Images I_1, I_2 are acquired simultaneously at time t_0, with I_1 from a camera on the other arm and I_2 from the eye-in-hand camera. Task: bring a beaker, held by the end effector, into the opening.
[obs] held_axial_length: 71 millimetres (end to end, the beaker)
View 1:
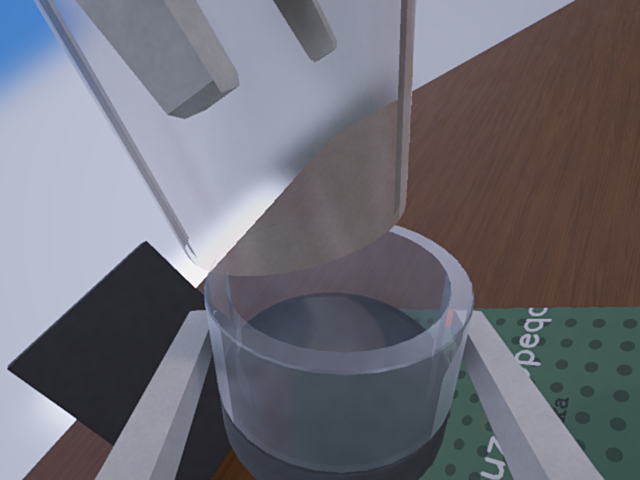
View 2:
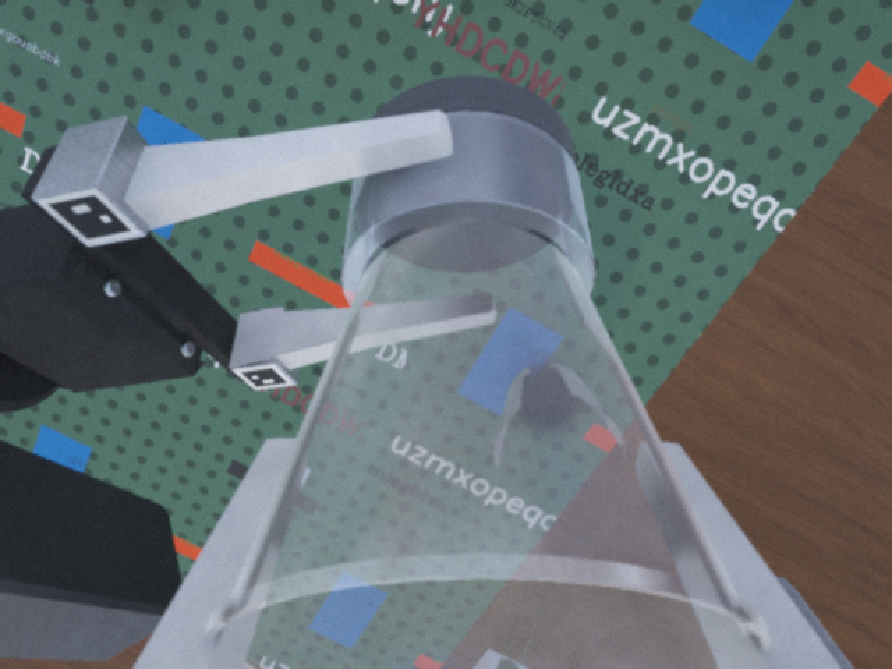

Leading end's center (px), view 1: [294, 214]
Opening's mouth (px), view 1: [337, 271]
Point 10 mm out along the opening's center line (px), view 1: [338, 236]
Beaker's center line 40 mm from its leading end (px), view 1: [249, 30]
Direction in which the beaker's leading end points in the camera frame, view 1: [0.20, 0.88, 0.42]
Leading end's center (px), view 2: [469, 315]
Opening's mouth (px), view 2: [467, 290]
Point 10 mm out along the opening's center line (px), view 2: [467, 322]
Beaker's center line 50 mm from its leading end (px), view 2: [475, 530]
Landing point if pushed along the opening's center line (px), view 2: [468, 264]
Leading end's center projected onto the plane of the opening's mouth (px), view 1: [295, 267]
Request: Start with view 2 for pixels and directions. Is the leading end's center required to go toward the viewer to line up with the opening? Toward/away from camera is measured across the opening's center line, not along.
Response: No
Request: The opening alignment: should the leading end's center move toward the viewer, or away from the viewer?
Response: Away
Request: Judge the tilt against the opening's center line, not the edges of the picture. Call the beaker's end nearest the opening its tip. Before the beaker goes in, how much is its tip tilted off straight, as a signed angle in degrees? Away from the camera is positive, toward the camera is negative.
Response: +12°
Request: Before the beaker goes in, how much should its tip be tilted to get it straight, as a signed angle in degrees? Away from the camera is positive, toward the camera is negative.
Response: -12°
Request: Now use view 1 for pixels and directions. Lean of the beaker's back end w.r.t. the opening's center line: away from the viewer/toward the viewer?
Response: Away
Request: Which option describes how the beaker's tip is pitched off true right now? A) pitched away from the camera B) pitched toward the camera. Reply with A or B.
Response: B
